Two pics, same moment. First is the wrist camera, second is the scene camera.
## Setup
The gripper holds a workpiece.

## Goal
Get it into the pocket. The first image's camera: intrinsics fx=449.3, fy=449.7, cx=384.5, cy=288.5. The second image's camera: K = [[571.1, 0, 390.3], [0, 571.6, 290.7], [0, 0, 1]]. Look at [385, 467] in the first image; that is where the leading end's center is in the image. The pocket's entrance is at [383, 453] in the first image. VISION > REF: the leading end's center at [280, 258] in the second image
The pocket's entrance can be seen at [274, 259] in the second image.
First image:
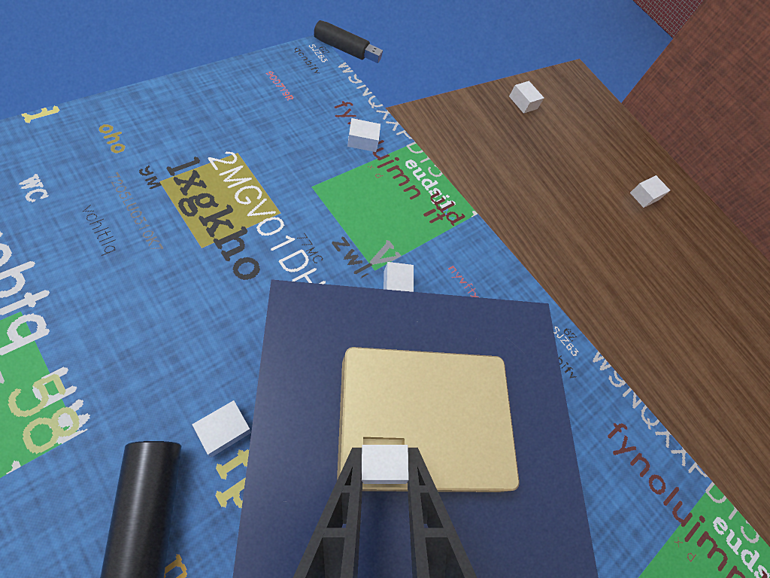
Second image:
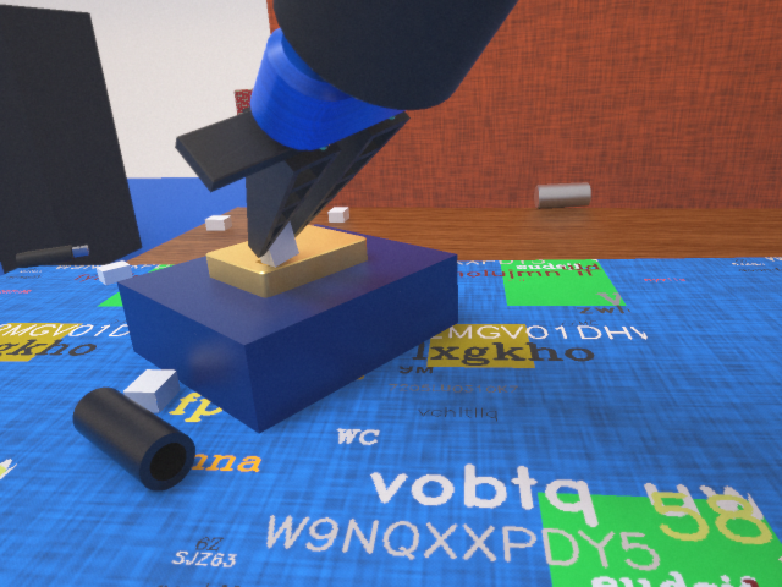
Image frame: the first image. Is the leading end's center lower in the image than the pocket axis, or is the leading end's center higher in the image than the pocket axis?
lower
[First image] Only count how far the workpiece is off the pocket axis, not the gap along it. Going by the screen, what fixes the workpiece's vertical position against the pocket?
Bring it higher
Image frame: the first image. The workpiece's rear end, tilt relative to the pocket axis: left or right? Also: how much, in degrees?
11° left
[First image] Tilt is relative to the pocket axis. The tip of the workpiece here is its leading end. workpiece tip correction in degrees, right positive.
-11
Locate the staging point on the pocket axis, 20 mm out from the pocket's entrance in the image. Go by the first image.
[395, 446]
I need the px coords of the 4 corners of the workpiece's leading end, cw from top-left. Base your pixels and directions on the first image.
[364, 452], [405, 452], [406, 483], [363, 483]
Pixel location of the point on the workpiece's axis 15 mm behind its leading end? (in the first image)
[385, 463]
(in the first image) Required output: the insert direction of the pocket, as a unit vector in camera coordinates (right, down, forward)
[-0.19, 0.44, 0.88]
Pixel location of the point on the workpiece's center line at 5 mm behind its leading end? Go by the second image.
[277, 249]
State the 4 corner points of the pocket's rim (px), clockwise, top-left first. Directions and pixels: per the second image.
[254, 261], [280, 253], [294, 257], [268, 266]
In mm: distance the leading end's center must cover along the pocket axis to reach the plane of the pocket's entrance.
1.6 mm
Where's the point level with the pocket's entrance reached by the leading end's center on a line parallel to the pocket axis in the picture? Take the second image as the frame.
[281, 261]
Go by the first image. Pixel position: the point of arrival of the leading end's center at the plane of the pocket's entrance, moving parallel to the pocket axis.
[384, 468]
